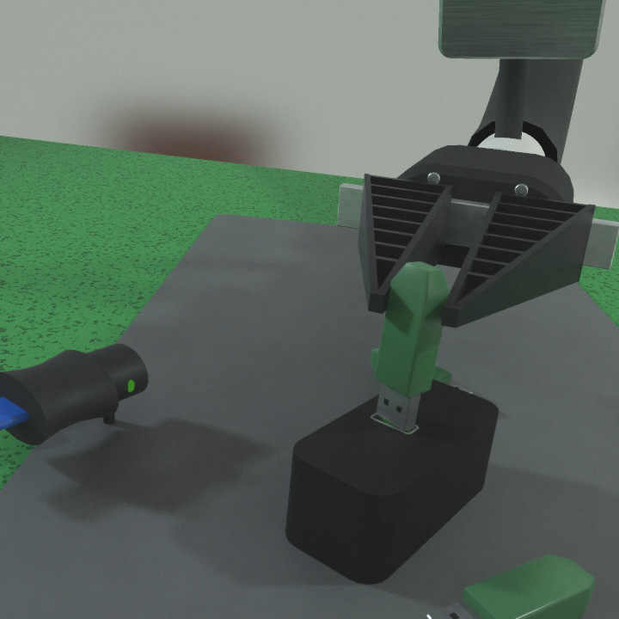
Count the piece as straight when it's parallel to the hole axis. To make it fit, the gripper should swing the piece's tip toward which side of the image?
Right
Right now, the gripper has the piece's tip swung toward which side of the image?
Left
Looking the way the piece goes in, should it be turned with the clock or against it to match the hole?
Against it
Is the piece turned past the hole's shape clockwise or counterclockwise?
clockwise
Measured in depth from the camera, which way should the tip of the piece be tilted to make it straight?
Away from the camera
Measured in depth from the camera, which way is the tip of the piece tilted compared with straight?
Toward the camera
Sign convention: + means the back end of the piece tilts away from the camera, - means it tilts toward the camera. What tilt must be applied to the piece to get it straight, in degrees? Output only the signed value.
-3
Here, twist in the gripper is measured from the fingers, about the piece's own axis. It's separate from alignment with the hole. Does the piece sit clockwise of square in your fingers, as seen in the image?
Yes
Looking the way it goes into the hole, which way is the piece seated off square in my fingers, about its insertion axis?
Clockwise
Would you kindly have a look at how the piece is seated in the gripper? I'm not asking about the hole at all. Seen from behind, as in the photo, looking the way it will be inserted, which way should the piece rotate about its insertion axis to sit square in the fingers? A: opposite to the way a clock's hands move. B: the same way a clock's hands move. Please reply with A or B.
A
